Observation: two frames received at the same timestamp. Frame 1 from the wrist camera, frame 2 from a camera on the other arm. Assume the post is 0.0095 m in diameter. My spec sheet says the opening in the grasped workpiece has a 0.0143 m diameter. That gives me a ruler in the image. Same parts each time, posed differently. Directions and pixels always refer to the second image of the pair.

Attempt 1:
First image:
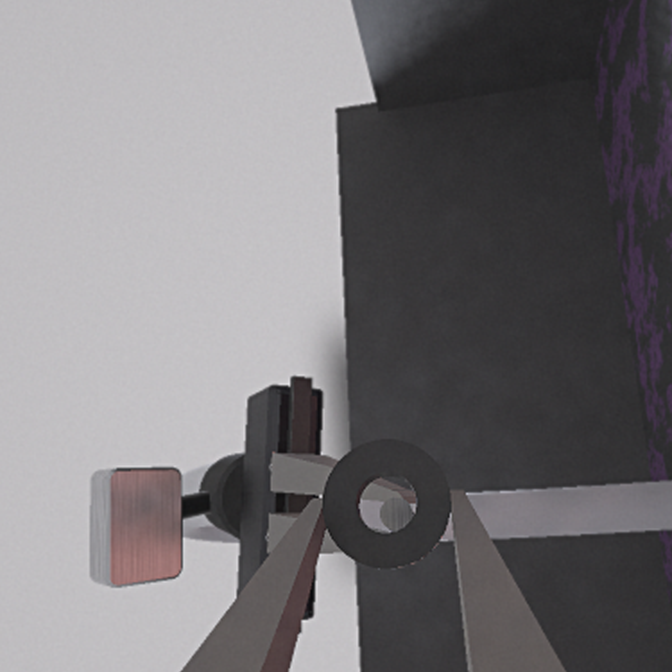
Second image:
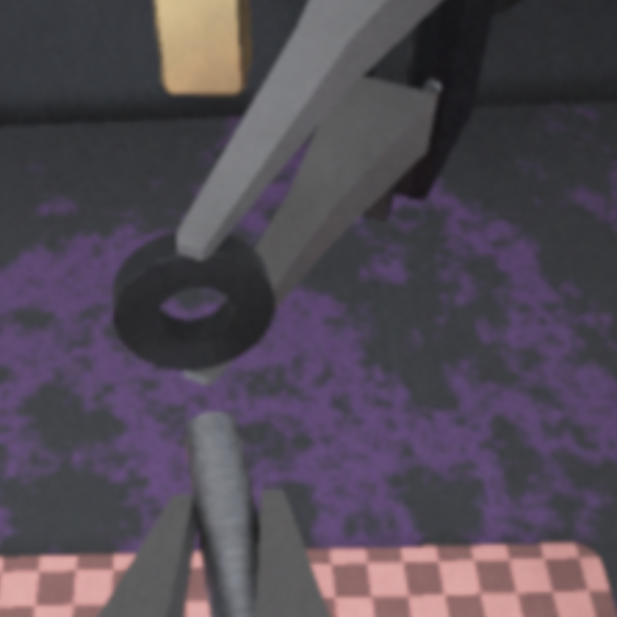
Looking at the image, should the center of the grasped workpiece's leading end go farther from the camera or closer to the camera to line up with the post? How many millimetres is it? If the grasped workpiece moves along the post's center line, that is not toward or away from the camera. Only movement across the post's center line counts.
0.1 mm closer
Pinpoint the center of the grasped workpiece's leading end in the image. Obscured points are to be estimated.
[195, 316]
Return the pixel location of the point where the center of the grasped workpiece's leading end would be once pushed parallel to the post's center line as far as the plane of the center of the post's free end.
[215, 430]

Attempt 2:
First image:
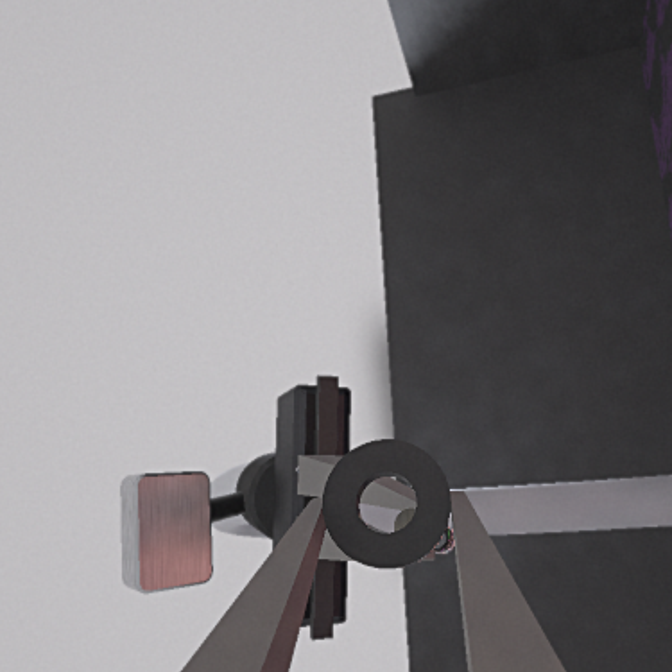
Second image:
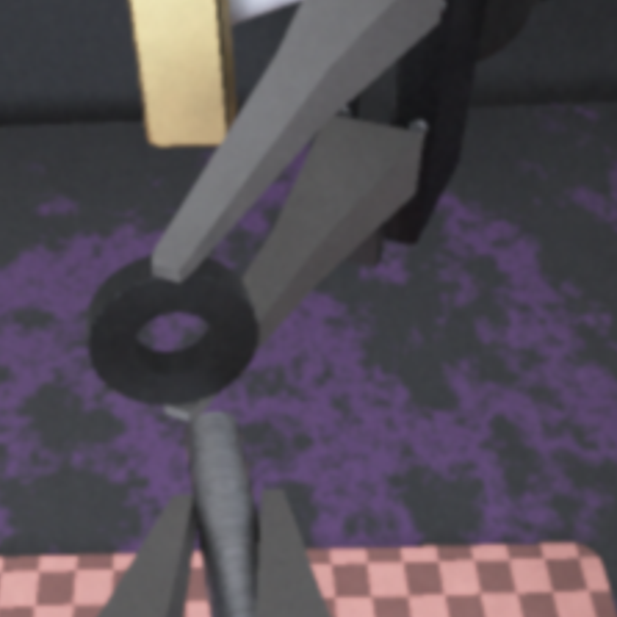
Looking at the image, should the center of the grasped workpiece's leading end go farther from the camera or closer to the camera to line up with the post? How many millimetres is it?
3.3 mm farther
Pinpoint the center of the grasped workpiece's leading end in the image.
[175, 344]
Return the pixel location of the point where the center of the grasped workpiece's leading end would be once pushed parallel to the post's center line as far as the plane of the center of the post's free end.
[186, 422]
